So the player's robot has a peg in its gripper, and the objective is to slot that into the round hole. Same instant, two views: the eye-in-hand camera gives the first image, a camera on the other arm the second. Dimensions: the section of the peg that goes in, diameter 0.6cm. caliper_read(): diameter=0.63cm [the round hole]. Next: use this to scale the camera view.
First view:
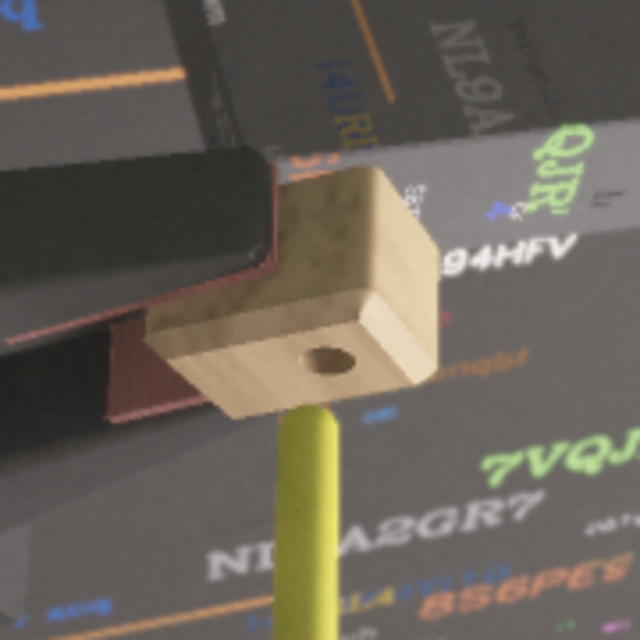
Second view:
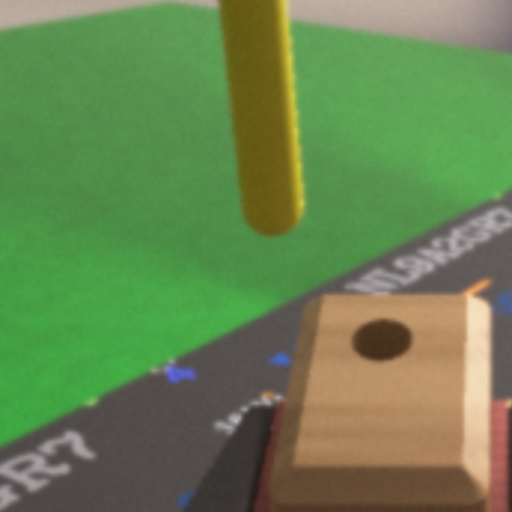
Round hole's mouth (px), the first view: [327, 361]
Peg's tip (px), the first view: [308, 407]
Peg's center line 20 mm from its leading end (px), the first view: [304, 594]
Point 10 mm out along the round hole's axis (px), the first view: [324, 442]
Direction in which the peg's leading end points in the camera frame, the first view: [-0.01, -0.91, 0.41]
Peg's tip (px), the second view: [274, 230]
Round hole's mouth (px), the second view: [382, 339]
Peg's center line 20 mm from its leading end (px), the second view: [257, 53]
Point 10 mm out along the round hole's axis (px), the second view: [377, 262]
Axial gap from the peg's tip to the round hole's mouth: 11.4 mm
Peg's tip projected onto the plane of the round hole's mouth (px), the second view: [284, 317]
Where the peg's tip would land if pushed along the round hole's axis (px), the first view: [313, 310]
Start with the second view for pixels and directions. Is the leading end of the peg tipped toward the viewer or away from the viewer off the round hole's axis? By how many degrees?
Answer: Toward, 1°
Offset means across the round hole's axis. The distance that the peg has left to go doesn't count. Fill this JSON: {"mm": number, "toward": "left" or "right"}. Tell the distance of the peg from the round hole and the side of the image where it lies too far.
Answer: {"mm": 9.7, "toward": "left"}
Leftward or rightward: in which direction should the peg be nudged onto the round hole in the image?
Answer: Rightward
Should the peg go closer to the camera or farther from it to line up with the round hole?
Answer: Closer
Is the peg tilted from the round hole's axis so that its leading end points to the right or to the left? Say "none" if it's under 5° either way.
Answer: none
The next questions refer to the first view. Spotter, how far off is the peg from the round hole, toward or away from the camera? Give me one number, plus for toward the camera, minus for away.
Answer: +10.8 mm
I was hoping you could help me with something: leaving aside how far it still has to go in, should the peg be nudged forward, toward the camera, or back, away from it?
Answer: back
